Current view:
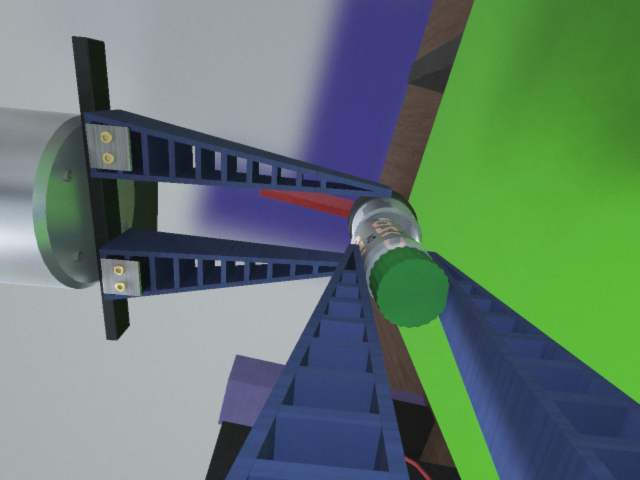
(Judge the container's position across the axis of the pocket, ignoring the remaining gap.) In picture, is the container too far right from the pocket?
No
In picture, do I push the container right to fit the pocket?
Yes
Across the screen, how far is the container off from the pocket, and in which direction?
4.2 mm to the left
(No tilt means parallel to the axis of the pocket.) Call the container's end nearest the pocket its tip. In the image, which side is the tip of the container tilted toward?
Left
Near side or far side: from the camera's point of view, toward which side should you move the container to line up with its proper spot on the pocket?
Far side
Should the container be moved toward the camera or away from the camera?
away from the camera
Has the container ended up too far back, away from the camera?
No
